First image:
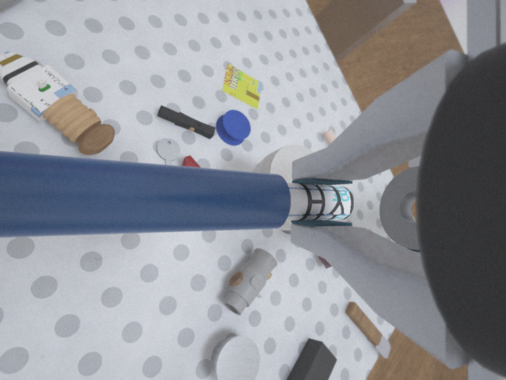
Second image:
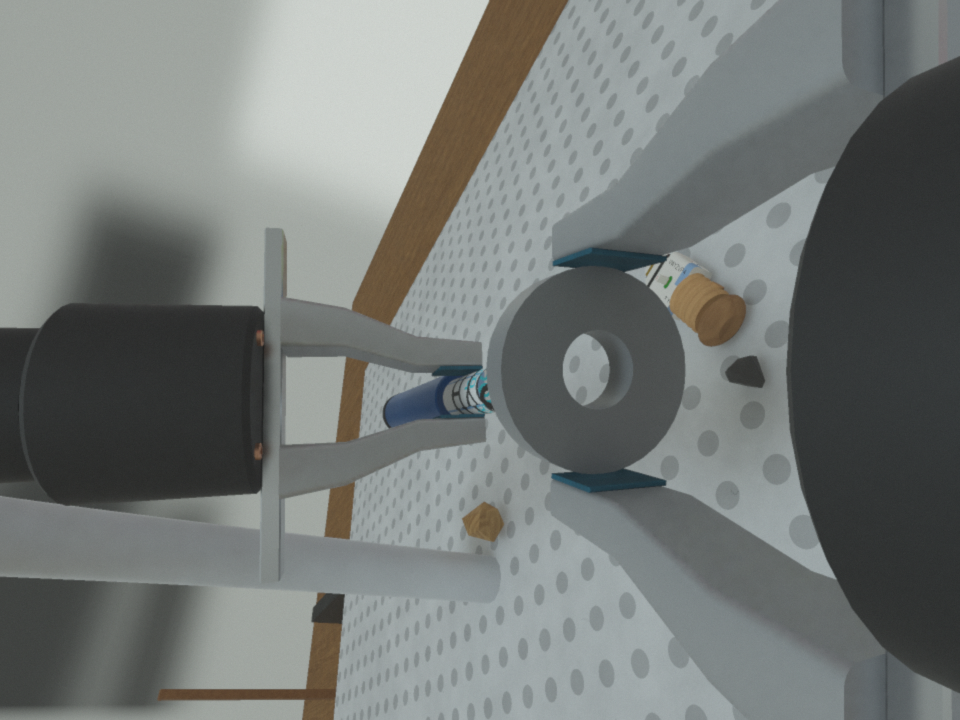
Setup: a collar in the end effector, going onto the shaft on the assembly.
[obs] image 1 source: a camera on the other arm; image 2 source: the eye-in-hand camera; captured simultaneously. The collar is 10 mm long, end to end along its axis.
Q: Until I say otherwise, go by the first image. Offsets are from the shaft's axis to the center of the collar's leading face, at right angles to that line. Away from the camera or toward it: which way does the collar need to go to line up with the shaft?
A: away

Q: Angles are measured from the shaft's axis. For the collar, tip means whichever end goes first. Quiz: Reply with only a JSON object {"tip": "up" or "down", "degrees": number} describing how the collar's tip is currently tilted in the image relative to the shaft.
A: {"tip": "up", "degrees": 8}

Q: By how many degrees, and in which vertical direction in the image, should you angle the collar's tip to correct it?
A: 8° down

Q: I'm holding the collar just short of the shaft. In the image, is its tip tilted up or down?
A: Up

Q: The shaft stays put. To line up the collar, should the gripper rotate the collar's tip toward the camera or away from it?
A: Rotate the tip 4° toward the camera.

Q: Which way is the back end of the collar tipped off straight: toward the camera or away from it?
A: The back end is tipped toward the camera.

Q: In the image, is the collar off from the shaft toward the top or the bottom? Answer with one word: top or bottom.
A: bottom
